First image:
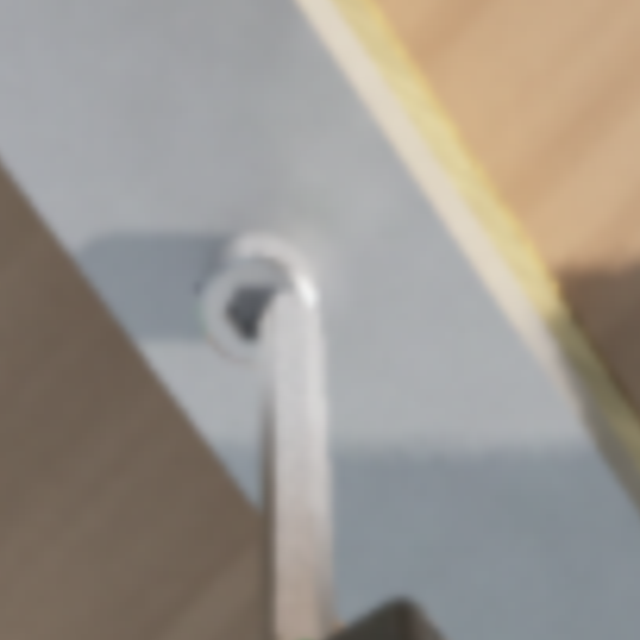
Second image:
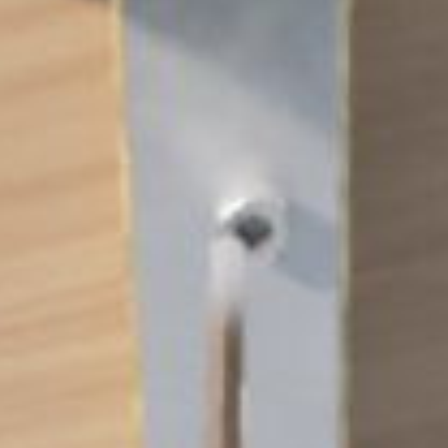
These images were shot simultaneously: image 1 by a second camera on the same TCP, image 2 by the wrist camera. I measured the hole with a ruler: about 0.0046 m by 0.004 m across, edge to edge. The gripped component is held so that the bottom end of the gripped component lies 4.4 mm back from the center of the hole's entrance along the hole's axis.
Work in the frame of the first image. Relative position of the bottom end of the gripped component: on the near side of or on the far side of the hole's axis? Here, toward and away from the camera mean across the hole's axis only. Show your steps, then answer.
The first image: tip at [291, 316], hole at [256, 313]
The second image: tip at [228, 250], hole at [253, 233]
Let g be the gap along the axis, d the offset away from the first image's camera, and s the offset to the right in the first image
s ≈ 2.3 mm
In the first image it looks 0.1 mm out along the axis: 0.34 g + 0.94 d - 0.02 s = 0.1
In the second image it looks 1.7 mm out along the axis: 0.41 g - 0.76 d - 0.5 s = 1.7
Solving: g = 4.3 mm, d = -1.4 mm
So: near side
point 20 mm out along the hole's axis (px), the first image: [254, 425]
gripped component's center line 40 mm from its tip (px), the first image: [296, 568]
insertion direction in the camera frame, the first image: [-0.02, -0.47, 0.88]
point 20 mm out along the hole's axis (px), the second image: [254, 319]
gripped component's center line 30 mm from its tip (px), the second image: [224, 392]
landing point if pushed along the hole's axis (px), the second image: [228, 232]
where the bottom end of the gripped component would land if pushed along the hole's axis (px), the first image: [290, 293]
